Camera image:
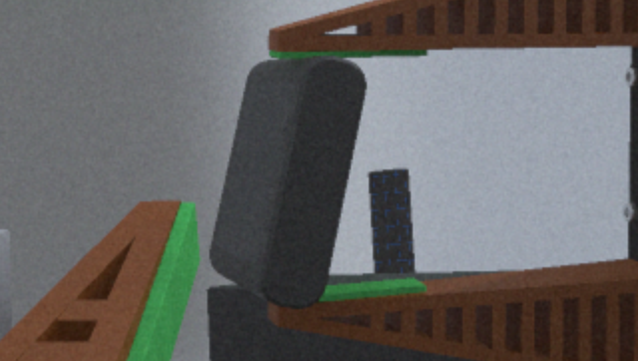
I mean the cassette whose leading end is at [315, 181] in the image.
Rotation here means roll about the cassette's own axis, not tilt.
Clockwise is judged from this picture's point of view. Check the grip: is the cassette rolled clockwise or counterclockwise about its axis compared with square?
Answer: Clockwise

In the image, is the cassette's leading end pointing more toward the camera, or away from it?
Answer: Toward
